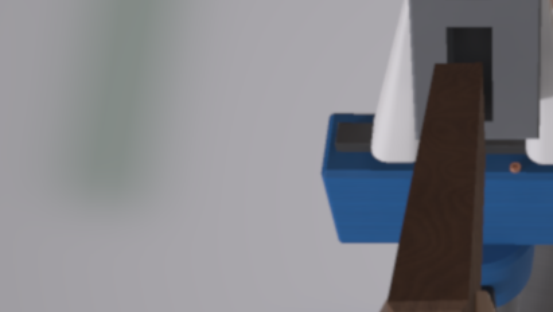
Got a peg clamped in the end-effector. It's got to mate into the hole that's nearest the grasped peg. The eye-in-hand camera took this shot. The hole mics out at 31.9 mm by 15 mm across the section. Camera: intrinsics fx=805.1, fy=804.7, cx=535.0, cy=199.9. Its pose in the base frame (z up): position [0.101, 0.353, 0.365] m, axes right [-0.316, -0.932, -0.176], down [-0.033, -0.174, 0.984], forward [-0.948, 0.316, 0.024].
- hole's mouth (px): (470, 75)
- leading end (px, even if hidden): (461, 110)
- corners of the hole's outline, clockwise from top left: (445, 27), (492, 27), (493, 121), (448, 121)
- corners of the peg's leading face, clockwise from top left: (439, 65), (478, 65), (481, 153), (445, 153)
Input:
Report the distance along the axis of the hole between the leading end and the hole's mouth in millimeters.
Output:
Hard to tell when looking along the axis: about 17 to 45 mm. A side view would help.
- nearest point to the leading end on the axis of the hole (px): (466, 103)
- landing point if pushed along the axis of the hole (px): (465, 82)
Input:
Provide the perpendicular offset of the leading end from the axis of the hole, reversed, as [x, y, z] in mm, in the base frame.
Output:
[0.3, -1.4, -2.3]
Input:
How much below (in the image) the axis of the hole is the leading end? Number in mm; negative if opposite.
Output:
2.2
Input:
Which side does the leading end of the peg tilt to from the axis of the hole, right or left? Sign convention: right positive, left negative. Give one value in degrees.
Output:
0
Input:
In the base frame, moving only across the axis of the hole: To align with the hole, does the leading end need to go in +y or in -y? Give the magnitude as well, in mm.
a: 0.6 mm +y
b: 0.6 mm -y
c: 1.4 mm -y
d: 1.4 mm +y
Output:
c
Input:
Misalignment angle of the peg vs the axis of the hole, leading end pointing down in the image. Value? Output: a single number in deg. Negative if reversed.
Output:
-8
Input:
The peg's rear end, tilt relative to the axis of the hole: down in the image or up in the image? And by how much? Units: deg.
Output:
8° down
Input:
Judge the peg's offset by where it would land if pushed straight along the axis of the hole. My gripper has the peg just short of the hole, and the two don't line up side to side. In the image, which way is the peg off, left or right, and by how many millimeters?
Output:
Left, 1.6 mm
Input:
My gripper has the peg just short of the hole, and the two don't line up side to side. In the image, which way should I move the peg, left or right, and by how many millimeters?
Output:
Right, 1.6 mm
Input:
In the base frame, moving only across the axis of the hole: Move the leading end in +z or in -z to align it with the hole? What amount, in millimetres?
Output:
2.3 mm -z
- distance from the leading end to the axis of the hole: 2.7 mm
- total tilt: 8°
